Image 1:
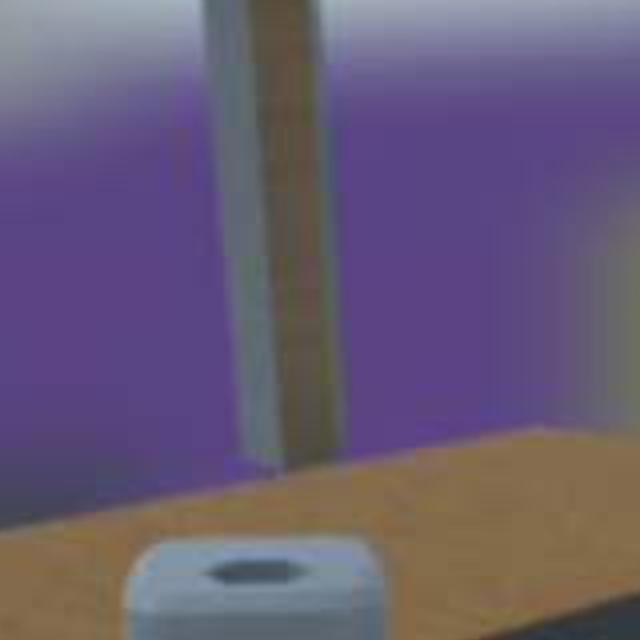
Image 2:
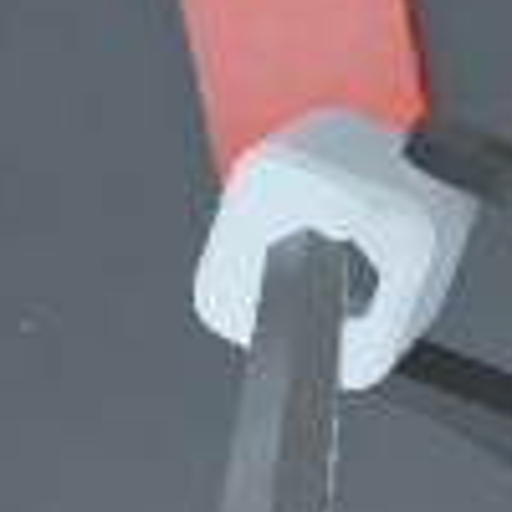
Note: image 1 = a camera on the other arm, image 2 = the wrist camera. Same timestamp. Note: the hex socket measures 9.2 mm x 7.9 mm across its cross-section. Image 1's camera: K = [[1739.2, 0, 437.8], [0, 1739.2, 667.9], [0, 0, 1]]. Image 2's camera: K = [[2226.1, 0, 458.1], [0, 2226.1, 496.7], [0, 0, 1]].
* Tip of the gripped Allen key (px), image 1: (294, 454)
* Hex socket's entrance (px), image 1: (258, 572)
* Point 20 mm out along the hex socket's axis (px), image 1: (250, 319)
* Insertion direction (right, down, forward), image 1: [0.00, 0.96, 0.30]
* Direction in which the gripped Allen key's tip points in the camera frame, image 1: [0.02, 0.85, 0.53]
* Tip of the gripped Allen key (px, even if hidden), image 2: (307, 267)
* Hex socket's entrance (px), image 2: (337, 280)
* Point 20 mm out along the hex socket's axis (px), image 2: (279, 332)
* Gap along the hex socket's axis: 9.2 mm
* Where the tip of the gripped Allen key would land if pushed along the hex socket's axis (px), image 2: (333, 245)
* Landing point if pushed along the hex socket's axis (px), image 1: (297, 566)
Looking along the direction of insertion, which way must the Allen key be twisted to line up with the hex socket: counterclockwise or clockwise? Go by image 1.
clockwise
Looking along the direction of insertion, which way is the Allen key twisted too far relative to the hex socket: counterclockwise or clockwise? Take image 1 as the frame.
counterclockwise
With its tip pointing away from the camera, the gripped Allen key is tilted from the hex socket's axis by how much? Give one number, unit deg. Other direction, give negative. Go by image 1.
14.7
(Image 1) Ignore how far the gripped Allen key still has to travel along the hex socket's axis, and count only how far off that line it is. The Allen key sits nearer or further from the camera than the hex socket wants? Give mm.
Further, 1.5 mm.
